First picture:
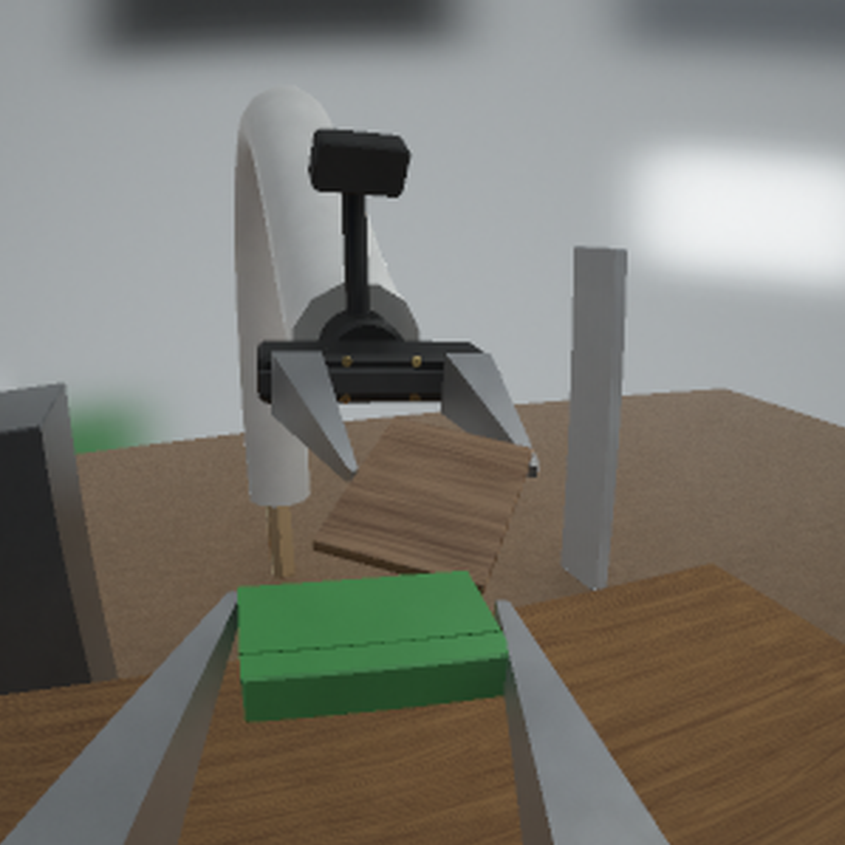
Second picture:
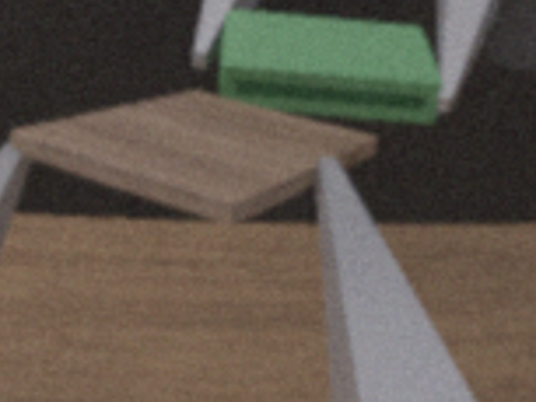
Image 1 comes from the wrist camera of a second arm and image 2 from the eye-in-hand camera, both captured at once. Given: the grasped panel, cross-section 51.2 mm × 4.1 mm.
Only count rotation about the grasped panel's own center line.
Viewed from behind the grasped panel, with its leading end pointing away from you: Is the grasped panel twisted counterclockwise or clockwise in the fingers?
Clockwise
